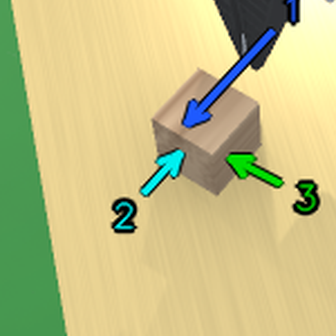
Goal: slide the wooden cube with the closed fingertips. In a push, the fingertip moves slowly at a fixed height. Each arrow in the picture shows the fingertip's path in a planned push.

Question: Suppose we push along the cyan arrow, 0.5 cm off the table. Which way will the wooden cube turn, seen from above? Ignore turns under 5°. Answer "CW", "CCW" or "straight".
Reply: CW
